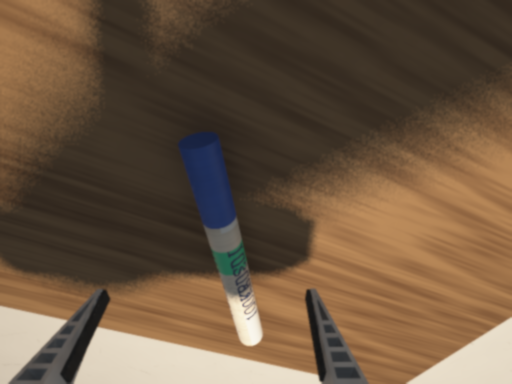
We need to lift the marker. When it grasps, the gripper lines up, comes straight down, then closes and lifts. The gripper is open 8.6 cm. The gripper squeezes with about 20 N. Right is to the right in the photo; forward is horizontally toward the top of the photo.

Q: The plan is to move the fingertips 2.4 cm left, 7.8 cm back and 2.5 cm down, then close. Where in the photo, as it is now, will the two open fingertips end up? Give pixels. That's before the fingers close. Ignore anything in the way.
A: (121, 337) and (252, 336)

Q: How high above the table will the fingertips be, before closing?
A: 1.0 cm

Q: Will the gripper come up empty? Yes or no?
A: Yes

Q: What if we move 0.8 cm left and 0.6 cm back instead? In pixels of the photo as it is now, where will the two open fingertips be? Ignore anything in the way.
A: (94, 302) and (285, 301)

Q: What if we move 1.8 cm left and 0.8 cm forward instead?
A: (61, 282) and (265, 282)

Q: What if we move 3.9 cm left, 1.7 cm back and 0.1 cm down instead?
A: (37, 316) and (220, 315)

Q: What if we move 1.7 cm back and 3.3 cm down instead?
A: (141, 263) and (293, 263)
